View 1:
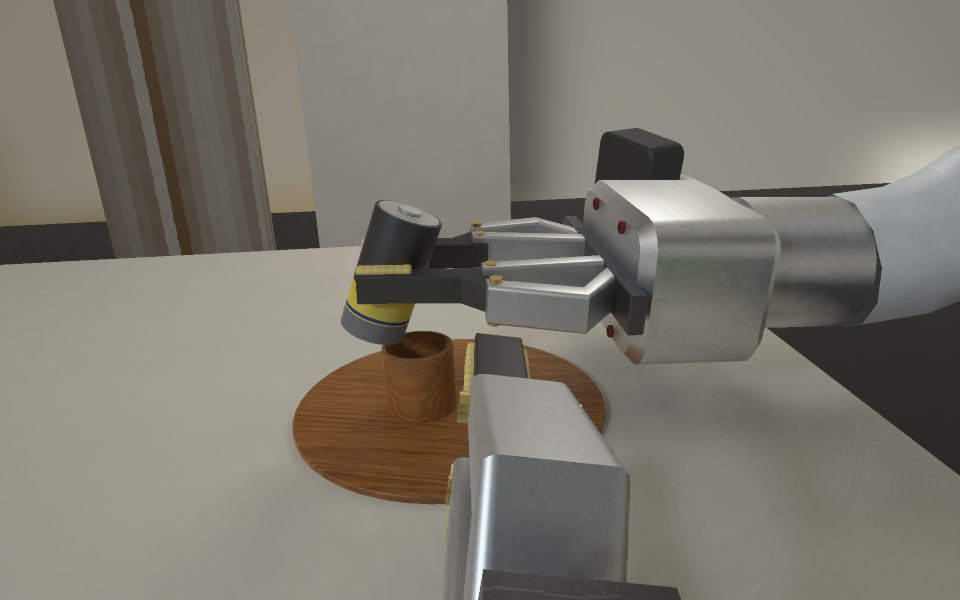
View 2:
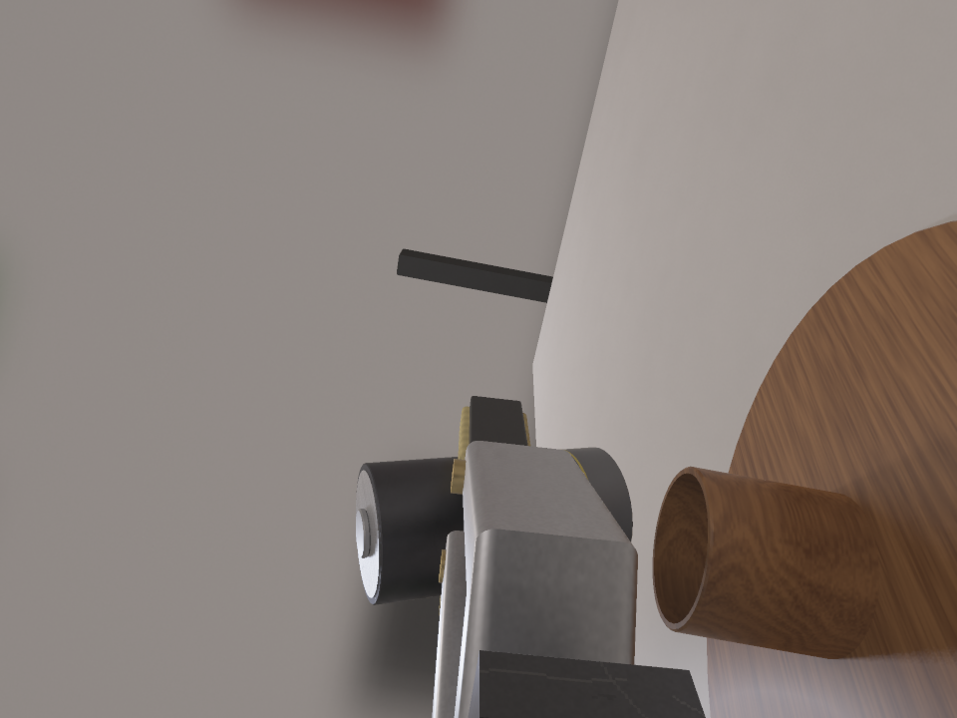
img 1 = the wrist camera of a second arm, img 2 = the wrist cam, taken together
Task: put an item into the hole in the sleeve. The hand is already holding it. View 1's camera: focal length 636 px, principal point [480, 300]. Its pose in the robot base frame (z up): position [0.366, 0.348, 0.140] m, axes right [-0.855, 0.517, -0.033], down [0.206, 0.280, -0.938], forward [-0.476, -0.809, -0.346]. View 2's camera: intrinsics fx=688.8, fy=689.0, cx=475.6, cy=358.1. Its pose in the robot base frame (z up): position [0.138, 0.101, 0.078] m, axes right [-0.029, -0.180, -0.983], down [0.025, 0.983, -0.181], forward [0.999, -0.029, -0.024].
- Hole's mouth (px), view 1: [417, 344]
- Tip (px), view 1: [372, 328]
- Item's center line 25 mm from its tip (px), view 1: [390, 272]
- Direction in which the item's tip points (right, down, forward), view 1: [-0.33, 0.88, 0.34]
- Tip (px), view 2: [600, 508]
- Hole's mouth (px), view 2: [678, 546]
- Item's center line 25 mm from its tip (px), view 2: [490, 519]
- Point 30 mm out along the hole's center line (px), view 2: [520, 517]
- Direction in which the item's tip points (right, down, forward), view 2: [0.94, -0.02, 0.33]
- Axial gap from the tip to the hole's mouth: 11 mm
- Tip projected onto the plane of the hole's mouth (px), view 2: [651, 517]
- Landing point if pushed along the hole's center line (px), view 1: [374, 354]
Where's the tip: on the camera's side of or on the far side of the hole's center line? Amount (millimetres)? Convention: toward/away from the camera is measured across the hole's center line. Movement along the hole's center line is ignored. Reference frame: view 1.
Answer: 6 mm to the camera's side
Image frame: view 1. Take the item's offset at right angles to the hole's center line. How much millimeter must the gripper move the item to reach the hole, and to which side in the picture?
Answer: 18 mm to the right
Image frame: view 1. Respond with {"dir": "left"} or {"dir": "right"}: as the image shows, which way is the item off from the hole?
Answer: {"dir": "left"}
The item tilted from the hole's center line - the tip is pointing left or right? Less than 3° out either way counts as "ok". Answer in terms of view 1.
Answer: Left
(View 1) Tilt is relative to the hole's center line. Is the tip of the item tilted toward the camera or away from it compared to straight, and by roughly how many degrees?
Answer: Away from the camera, 4.2°
